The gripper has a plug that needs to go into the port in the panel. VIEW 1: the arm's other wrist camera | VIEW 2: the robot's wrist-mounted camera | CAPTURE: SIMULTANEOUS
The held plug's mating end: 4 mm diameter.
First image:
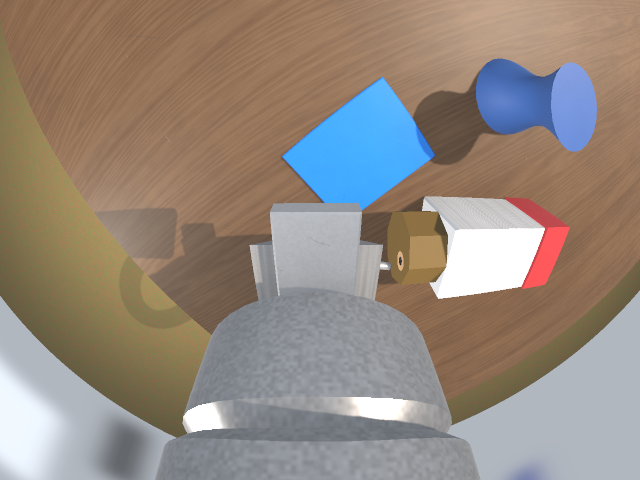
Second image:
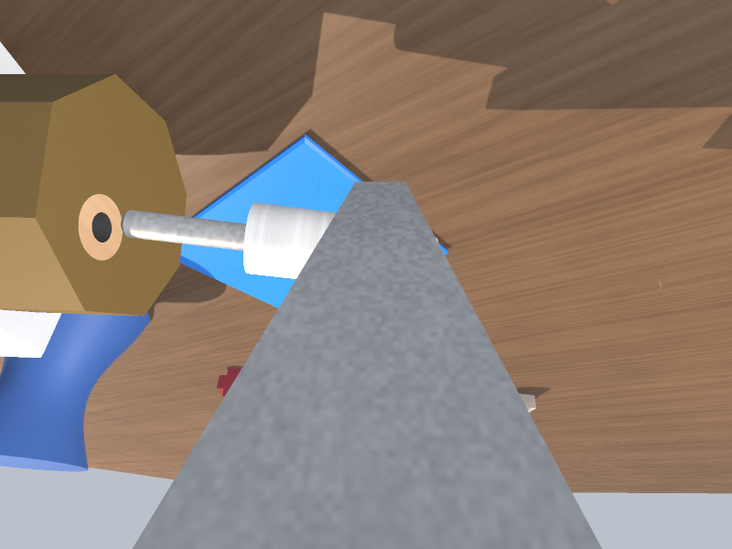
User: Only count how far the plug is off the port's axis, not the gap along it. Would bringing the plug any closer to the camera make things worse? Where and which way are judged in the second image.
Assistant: Yes
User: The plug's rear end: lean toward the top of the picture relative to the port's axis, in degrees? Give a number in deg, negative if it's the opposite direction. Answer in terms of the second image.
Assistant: -6
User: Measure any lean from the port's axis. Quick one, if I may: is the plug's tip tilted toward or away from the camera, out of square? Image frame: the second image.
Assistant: Toward
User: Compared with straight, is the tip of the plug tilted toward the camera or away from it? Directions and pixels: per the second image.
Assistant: The tip is tilted 8° toward the camera.
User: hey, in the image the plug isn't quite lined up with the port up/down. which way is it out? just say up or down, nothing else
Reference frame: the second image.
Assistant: up
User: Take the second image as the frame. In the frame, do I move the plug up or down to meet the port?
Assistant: down
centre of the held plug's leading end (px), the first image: (390, 266)
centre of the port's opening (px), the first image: (400, 260)
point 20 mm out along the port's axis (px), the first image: (361, 262)
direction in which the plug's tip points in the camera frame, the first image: [0.99, 0.12, 0.11]
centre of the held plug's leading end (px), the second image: (125, 223)
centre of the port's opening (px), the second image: (101, 227)
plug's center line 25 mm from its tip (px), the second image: (298, 243)
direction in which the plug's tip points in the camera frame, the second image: [-0.99, -0.11, -0.09]
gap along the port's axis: 5.3 mm
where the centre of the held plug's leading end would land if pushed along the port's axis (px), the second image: (90, 222)
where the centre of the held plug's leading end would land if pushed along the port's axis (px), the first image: (400, 265)
